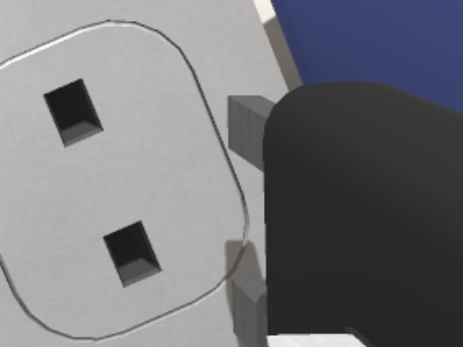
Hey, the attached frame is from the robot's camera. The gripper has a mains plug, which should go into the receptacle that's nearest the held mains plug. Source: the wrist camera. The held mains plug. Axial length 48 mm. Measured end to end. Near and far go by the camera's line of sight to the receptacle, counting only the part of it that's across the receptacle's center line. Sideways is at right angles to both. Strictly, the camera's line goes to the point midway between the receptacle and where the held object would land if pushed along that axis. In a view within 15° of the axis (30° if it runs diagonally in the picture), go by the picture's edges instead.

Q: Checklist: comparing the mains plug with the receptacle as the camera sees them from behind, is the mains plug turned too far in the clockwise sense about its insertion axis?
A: Yes
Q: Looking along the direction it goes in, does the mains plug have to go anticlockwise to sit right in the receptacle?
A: Yes
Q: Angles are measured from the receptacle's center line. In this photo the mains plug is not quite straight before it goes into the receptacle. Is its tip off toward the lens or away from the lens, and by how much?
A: Away from the lens, 4°
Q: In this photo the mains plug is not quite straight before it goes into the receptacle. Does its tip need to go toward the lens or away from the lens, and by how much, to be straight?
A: Toward the lens, 4°
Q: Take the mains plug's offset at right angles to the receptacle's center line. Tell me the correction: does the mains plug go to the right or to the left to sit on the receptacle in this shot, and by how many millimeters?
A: To the left, 11 millimeters
